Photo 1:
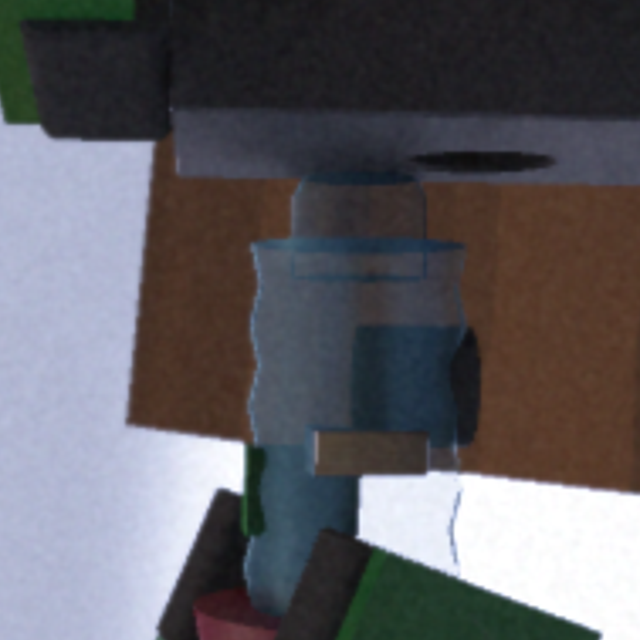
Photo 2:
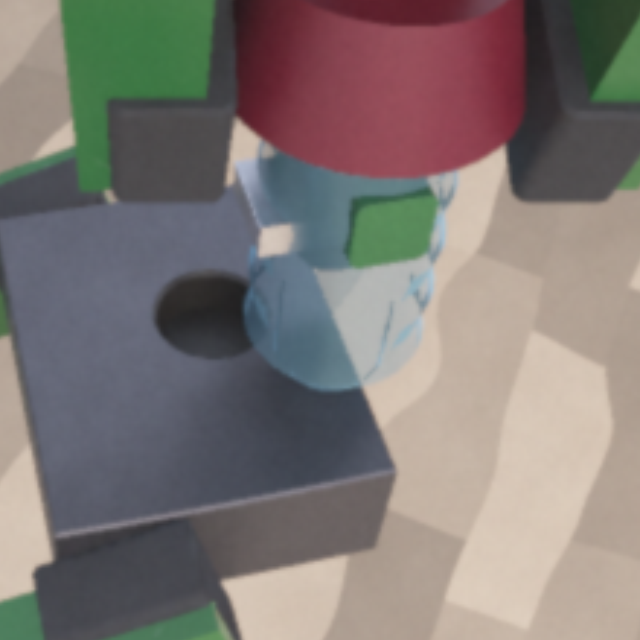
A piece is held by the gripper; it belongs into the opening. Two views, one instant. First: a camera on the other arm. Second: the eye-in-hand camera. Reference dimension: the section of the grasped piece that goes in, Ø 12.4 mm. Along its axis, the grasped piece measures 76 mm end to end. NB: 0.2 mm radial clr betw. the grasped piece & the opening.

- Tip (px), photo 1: (360, 178)
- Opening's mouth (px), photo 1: (478, 162)
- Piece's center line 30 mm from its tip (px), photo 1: (354, 502)
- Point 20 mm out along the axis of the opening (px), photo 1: (476, 396)
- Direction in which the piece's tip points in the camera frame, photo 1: [0.03, -0.99, 0.15]
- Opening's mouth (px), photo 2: (212, 312)
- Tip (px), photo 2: (327, 353)
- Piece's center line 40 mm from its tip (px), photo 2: (371, 69)
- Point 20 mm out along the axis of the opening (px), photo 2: (219, 185)
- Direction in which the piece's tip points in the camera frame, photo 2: [0.05, 0.72, 0.69]
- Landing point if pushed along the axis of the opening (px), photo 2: (327, 354)
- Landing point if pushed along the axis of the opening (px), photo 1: (360, 177)
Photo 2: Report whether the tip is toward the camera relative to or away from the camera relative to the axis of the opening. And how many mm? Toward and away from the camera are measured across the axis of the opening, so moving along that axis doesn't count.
Toward, 4 mm
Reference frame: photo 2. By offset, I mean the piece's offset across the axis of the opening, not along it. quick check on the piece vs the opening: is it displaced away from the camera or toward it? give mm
toward the camera, 4 mm
